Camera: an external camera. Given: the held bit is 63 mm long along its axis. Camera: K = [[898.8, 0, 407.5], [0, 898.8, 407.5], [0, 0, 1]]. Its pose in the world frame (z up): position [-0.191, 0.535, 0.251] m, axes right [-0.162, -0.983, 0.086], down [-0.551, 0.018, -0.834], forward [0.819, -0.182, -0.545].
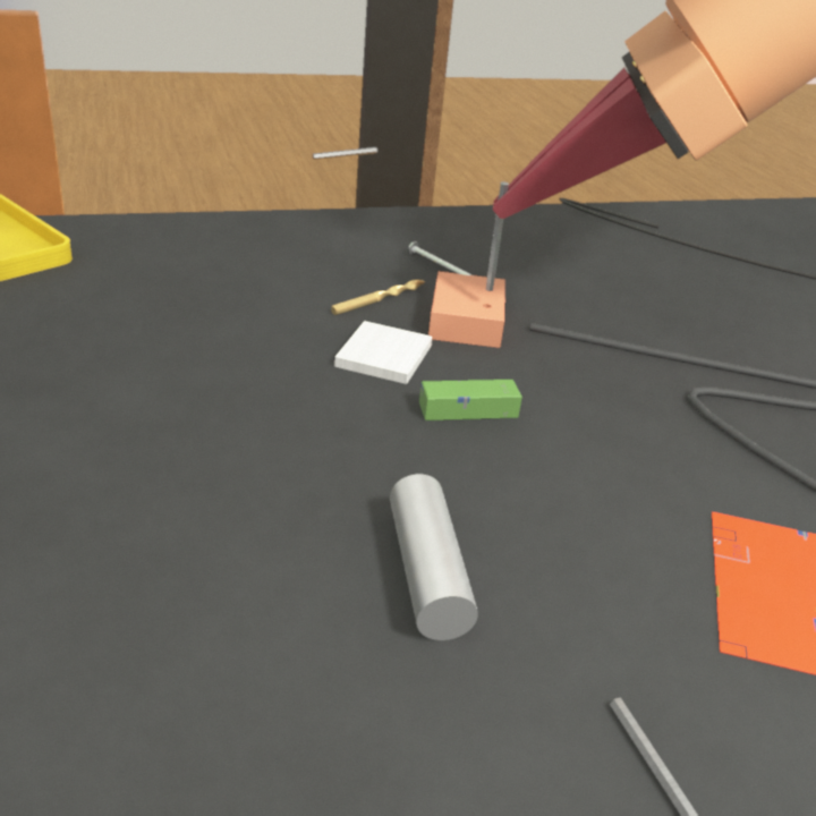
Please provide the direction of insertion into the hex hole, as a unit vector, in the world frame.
[0.00, 0.00, -1.00]
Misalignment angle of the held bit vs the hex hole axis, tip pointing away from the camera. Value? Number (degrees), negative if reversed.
-3
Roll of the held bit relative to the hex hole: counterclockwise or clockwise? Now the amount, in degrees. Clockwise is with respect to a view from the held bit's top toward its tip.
Unclear from this view: probably between 36 degrees clockwise and 24 degrees counterclockwise. A closer look or another angle would help.
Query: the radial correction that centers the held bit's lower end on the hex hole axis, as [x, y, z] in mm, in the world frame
[0.0, 0.0, 0.0]
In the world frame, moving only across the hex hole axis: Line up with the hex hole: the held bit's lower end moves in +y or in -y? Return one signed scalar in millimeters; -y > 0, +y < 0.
0.0
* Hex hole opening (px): [486, 305]
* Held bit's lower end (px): [489, 290]
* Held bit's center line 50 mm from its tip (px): [501, 206]
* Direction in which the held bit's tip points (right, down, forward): [-0.09, 0.86, 0.50]
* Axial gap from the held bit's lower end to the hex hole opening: 10.1 mm
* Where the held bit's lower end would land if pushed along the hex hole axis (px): [486, 305]
